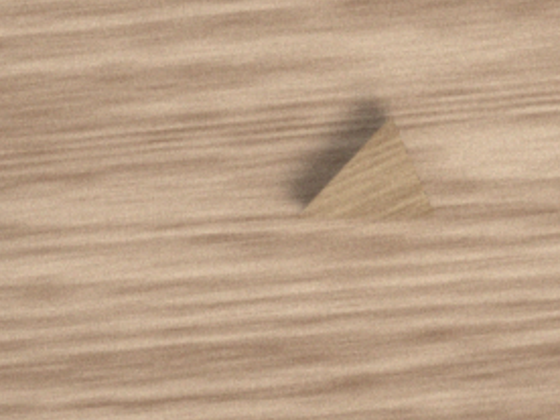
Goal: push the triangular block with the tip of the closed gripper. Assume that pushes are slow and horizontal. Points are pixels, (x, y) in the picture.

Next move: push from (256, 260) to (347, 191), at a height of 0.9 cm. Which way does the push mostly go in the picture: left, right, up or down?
right

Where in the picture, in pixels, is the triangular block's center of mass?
(375, 183)

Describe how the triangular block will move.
It slides, and turns clockwise by about 25° (seen from above).
